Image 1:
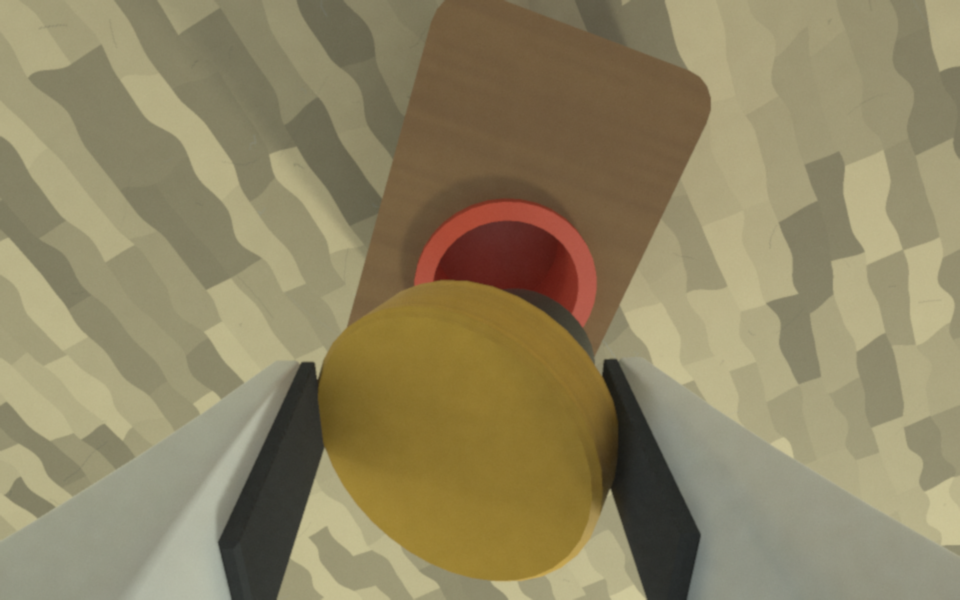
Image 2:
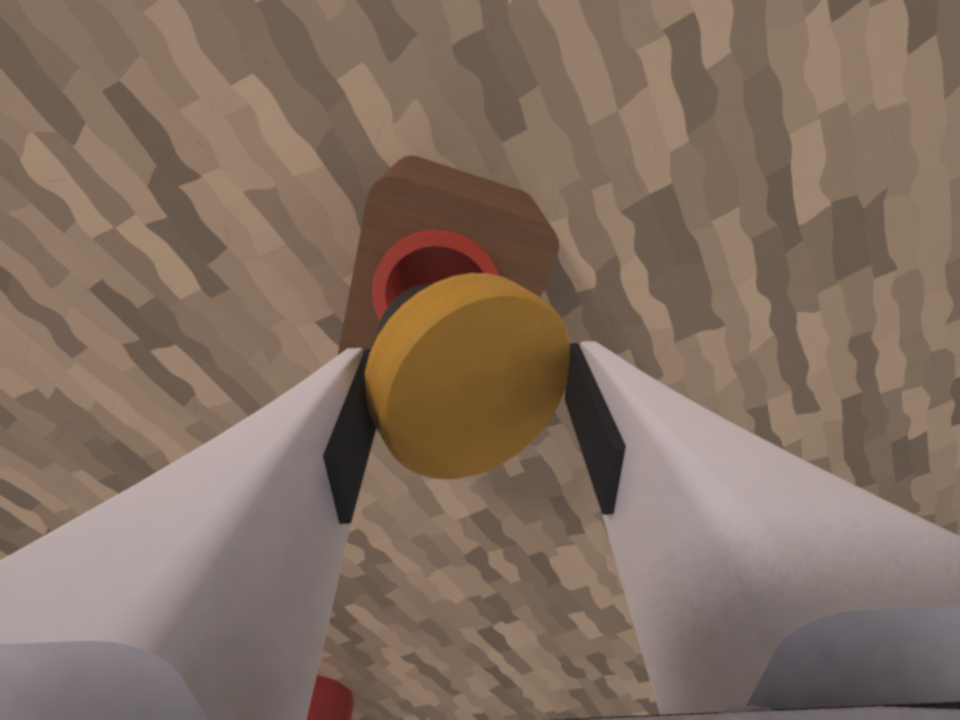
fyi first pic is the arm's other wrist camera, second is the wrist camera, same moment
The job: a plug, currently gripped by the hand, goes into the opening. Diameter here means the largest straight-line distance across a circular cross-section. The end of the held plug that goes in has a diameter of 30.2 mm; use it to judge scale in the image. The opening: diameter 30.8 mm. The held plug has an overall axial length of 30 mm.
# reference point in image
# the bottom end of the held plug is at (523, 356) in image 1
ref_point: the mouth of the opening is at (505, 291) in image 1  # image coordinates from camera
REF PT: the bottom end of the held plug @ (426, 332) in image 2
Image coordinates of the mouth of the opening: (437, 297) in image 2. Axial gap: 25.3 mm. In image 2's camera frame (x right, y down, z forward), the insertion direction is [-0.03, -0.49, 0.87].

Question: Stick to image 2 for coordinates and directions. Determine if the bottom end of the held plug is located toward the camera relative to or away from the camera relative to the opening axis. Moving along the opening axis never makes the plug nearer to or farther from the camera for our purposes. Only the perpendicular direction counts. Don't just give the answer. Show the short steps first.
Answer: Image 2: leading end at (426, 332), opening at (437, 297)
Image 1: leading end at (523, 356), opening at (505, 291)
Let g be the gap along the axis, d the offset away from image 2's camera, and s the offset to the right in image 2
s ≈ -1.5 mm
In image 2 it looks 8.7 mm out along the axis: 0.38 g + 0.92 d + 0.01 s = 8.7
In image 1 it looks 11.7 mm out along the axis: 0.41 g - 0.84 d - 0.35 s = 11.7
Solving: g = 25.3 mm, d = -1.0 mm
Final answer: Toward

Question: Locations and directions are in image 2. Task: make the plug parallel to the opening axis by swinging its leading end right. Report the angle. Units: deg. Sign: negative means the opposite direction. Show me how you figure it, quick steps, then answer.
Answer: Leading end at (426, 332)
30 mm back along its center line: (486, 394)
If it were straight, that would be at (415, 404)
The difference has a component of 69.4 px right
At about 5.24 px/mm, that's 69.4 / 5.24 = 13.2 mm
Its tail end leans asin(13.2 / 30) = 26° that way, so its leading end points left
Final answer: +26

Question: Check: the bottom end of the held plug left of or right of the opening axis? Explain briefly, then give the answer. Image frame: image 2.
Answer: Leading end at (426, 332), opening at (437, 297)
Gap along the axis ≈ 25.3 mm
Pushed straight in, it lands at (433, 293)
Its miss has a component of 5.2 px left
Scale that way ≈ 3.44 px/mm
Offset = 5.2 / 3.44 = 1.5 mm
Final answer: Left
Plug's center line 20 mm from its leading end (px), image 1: (474, 417)
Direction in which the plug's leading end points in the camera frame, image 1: [0.43, -0.37, 0.82]
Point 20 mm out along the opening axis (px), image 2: (433, 327)
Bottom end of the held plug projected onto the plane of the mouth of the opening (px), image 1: (511, 296)
